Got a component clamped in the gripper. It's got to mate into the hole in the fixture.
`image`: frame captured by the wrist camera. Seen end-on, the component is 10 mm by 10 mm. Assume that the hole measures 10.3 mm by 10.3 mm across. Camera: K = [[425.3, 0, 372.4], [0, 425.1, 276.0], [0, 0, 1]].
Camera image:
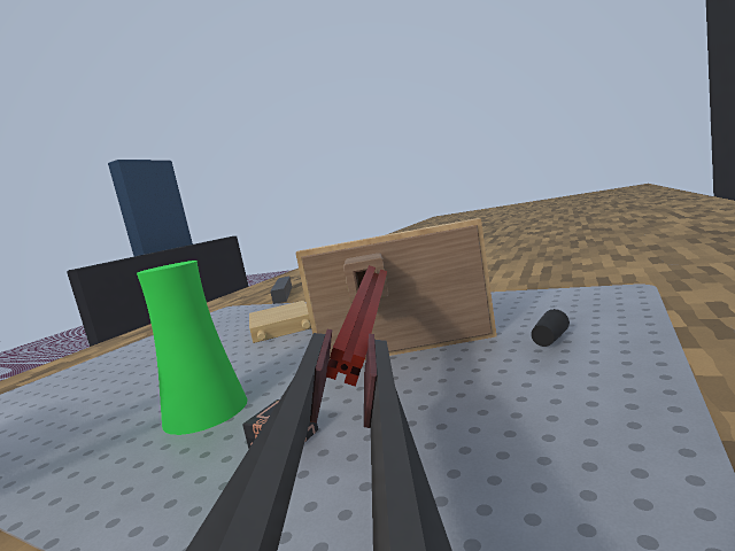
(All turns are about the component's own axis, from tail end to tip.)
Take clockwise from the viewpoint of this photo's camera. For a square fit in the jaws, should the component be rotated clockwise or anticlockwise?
anticlockwise

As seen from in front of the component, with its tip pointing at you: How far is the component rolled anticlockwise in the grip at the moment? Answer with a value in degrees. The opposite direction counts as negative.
10.4

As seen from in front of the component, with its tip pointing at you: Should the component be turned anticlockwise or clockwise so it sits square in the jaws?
clockwise

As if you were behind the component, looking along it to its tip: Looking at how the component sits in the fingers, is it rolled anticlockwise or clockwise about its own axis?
clockwise
